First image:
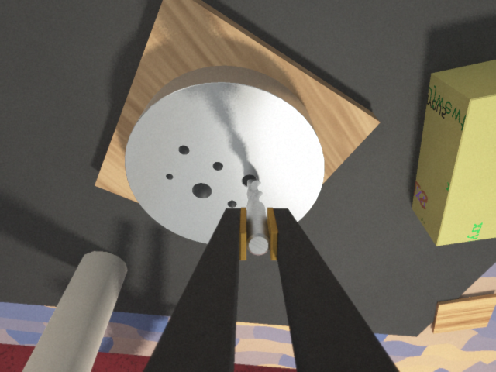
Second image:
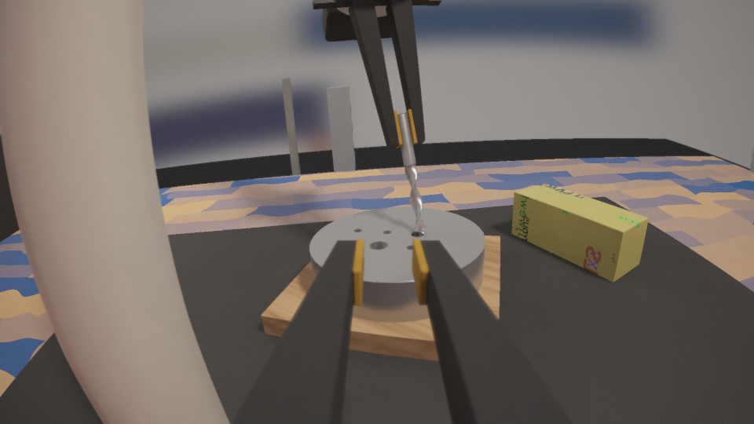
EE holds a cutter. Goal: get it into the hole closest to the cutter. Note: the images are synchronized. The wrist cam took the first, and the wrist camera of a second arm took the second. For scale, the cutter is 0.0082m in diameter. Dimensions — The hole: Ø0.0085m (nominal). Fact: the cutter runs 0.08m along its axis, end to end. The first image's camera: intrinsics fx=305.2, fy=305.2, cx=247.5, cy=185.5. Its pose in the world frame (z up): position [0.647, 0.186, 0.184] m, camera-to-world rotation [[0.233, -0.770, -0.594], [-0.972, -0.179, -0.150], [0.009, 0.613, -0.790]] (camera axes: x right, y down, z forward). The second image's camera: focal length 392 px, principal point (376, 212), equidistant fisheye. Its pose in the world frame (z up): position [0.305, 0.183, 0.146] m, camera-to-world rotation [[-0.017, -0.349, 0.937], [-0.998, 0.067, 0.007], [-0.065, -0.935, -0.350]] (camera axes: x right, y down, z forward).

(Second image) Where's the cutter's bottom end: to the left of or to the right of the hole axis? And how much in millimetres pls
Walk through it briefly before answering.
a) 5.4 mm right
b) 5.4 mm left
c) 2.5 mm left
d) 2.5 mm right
Leading end at (420, 230), hole at (417, 233)
Gap along the axis ≈ 1.8 mm
Pushed straight in, it lands at (421, 233)
Its miss has a component of 3.7 px to the right
Scale that way ≈ 1.5 px/mm
Offset = 3.7 / 1.5 = 2.5 mm
Answer: d
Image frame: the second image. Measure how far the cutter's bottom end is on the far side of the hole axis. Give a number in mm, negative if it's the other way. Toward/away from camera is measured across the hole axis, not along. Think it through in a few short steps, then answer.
The second image: leading end at (420, 230), hole at (417, 233)
The first image: leading end at (254, 182), hole at (249, 181)
Let g be the gap along the axis, d the offset away from the second image's camera, and s the offset to the right in the second image
s ≈ 2.5 mm
In the second image it looks 2.1 mm out along the axis: 0.91 g + 0.41 d = 2.1
In the first image it looks 0.9 mm out along the axis: 0.6 g - 0.75 d + 0.28 s = 0.9
Solving: g = 1.8 mm, d = 1.2 mm
Answer: +1.2
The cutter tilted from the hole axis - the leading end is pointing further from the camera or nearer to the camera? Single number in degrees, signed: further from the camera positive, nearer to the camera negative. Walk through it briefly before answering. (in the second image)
If it were straight, the cutter would be seen about 66° from end-on
It's seen about 87° from end-on
Its back end leans 87 - 66 = 21° further from the camera, so its leading end points nearer to the camera
Answer: -21
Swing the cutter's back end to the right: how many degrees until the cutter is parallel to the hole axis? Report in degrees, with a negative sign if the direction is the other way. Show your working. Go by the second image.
Leading end at (420, 230)
50 mm back along its center line: (408, 156)
If it were straight, that would be at (418, 156)
The difference has a component of 10.2 px to the left
At about 1.55 px/mm, that's 10.2 / 1.55 = 6.6 mm
Its back end leans asin(6.6 / 50) = 8° that way, so its leading end points to the right
Answer: +8
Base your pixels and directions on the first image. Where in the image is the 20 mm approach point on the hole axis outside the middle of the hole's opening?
(249, 203)
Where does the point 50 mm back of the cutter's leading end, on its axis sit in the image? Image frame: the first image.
(256, 213)
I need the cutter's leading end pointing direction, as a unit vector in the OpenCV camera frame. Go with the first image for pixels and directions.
[0.00, -0.28, 0.96]
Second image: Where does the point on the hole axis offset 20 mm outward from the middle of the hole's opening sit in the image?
(416, 205)
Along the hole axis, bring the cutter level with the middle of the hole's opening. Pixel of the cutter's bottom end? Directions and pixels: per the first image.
(253, 180)
